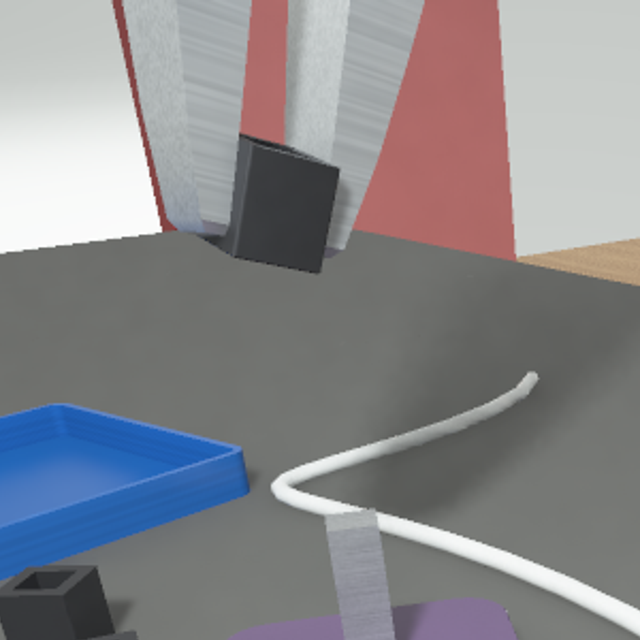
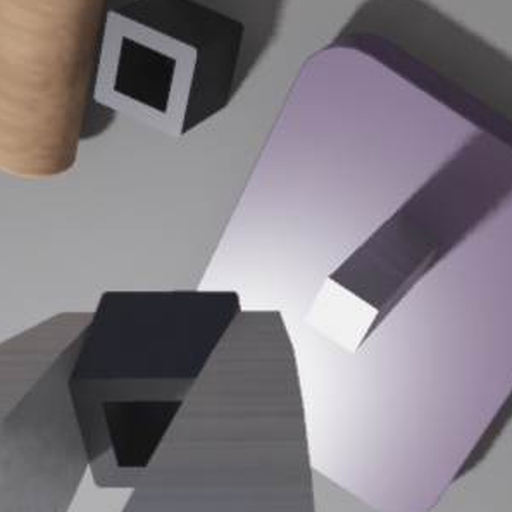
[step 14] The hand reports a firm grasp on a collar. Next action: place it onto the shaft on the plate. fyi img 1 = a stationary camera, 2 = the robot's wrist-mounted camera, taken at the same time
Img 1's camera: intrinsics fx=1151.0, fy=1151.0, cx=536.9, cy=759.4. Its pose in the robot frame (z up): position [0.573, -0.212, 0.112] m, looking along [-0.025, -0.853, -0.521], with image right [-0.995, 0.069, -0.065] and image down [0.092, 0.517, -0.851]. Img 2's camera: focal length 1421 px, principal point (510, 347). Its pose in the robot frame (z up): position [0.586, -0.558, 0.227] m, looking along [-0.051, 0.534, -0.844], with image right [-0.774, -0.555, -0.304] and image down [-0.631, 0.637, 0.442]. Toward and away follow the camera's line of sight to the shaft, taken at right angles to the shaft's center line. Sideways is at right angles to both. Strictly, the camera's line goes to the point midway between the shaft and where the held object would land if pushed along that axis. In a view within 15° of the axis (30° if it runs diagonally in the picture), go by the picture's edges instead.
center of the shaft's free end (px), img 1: (351, 519)
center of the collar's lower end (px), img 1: (255, 253)
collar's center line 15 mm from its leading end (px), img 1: (270, 162)
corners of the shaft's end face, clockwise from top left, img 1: (324, 514), (375, 508), (378, 525), (326, 531)
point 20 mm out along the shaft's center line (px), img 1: (334, 413)
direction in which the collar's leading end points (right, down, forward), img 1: [-0.29, 0.84, 0.46]
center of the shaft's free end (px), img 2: (340, 316)
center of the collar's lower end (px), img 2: (180, 344)
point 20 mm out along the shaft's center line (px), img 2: (286, 372)
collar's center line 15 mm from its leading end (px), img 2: (157, 420)
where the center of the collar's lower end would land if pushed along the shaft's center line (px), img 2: (326, 215)
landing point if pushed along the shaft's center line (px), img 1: (299, 502)
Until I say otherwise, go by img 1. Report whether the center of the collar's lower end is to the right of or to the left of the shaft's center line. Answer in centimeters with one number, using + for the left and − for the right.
0.9
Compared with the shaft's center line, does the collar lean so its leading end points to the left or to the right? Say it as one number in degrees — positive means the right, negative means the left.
-20
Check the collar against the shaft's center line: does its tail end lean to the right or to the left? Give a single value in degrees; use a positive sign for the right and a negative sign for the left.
20
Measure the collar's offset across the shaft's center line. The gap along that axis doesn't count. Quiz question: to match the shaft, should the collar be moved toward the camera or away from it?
Toward it
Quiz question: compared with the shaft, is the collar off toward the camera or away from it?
Away from it
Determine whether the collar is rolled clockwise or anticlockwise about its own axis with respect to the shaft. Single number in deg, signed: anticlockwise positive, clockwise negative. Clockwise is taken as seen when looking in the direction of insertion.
28
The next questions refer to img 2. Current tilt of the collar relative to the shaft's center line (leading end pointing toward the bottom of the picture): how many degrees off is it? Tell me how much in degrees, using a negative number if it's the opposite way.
-20
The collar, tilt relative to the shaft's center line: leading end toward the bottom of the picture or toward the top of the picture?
up
